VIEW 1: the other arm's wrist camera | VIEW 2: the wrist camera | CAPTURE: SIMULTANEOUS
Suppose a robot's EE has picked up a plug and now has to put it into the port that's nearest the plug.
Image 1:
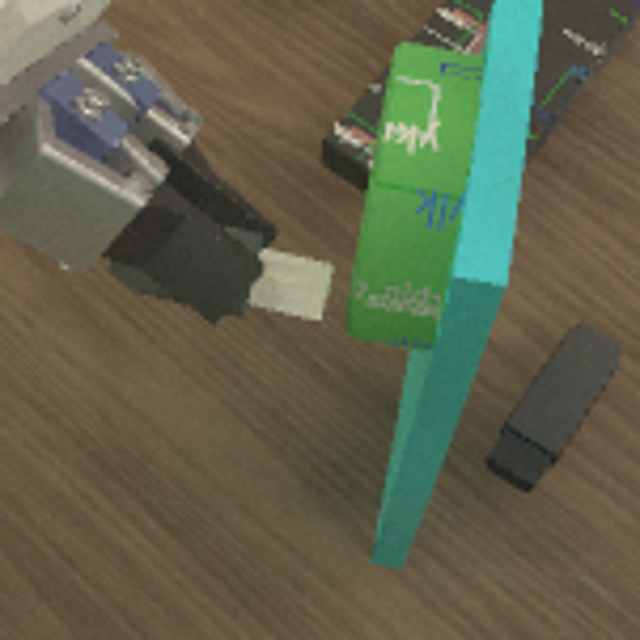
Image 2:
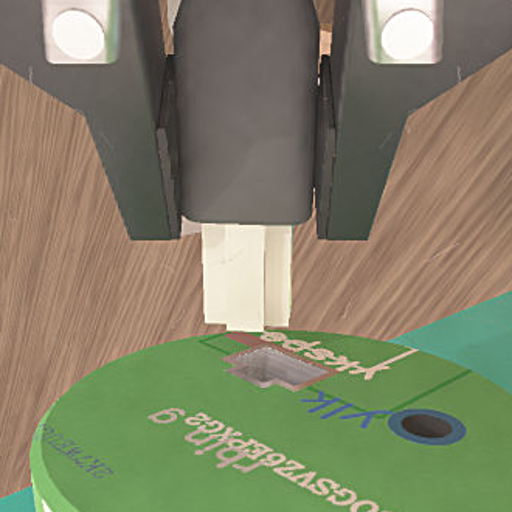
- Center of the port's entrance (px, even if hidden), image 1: [357, 260]
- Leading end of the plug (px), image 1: [327, 294]
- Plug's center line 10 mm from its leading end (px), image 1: [278, 282]
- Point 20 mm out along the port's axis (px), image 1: [259, 242]
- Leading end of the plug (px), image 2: [249, 316]
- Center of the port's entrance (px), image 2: [279, 365]
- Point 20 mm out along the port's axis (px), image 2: [284, 217]
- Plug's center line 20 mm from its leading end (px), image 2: [249, 172]
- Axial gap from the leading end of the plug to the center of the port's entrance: 4.5 mm
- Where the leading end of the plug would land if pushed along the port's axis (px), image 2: [248, 346]
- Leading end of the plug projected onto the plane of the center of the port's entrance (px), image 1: [350, 298]

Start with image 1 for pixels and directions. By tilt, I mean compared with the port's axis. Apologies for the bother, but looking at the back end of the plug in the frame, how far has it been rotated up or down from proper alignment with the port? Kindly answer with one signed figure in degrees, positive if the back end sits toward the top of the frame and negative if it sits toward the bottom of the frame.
+3.0°

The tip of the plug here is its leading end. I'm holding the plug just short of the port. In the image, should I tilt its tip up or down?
Up

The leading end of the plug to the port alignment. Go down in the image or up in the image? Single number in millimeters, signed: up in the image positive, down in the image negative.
7.8

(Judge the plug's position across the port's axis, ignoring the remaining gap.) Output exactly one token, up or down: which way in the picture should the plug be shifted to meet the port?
up

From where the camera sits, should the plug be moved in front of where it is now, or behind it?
behind

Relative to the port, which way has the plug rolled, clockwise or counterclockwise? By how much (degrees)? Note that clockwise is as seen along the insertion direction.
40.2 degrees counterclockwise

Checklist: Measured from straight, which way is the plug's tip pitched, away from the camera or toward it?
The tip is pitched 1.9° away from the camera.

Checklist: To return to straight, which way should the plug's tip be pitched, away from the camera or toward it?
The tip should be pitched 1.9° toward the camera.

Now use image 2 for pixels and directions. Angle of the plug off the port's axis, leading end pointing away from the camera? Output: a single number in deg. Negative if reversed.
3.5

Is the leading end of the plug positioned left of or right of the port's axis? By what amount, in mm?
4.4 mm left
